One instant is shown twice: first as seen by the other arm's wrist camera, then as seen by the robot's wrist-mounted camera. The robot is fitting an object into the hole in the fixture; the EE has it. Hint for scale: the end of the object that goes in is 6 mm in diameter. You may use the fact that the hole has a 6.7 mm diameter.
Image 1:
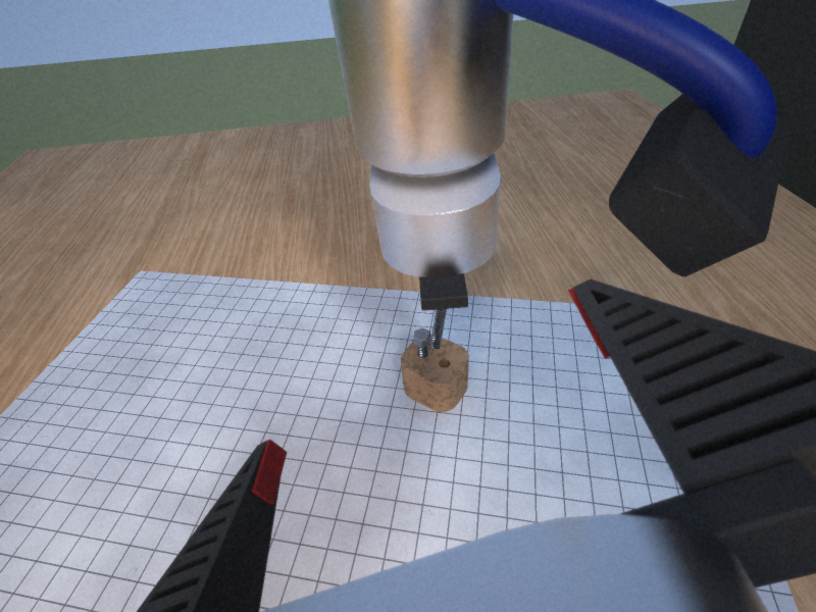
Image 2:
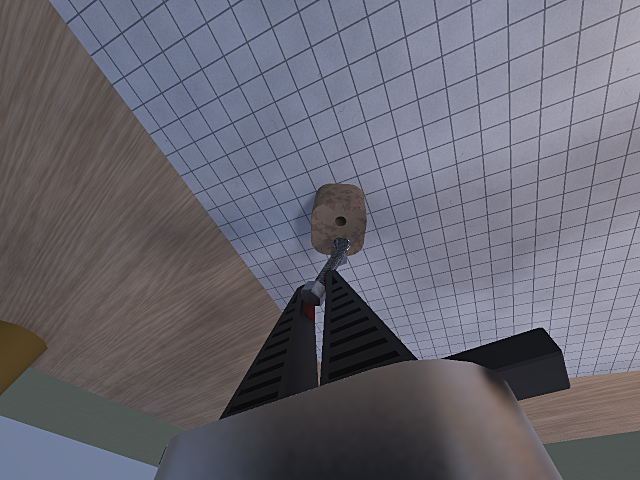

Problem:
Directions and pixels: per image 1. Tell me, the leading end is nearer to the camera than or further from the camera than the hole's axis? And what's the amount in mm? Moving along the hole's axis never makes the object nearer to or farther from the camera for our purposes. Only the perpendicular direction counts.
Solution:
nearer, 1 mm
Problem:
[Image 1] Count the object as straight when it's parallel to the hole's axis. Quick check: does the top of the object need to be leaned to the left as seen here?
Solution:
Yes.
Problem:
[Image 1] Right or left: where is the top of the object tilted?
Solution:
right
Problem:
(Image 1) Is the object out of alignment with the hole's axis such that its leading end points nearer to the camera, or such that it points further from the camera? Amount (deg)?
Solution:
nearer, 18 degrees
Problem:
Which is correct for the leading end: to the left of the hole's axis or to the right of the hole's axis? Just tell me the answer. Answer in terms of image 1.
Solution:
left
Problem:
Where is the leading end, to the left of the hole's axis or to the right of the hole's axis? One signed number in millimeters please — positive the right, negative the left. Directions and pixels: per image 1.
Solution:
-5
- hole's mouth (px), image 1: (444, 363)
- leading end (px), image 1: (434, 347)
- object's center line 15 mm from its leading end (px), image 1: (438, 323)
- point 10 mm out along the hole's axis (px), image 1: (444, 352)
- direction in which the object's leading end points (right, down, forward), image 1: [-0.12, 0.90, 0.42]
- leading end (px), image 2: (345, 242)
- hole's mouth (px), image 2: (340, 221)
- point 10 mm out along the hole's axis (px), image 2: (340, 230)
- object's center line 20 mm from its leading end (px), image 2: (331, 265)
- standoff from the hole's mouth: 15 mm
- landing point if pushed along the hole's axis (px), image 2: (345, 227)
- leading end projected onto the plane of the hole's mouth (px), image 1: (435, 364)
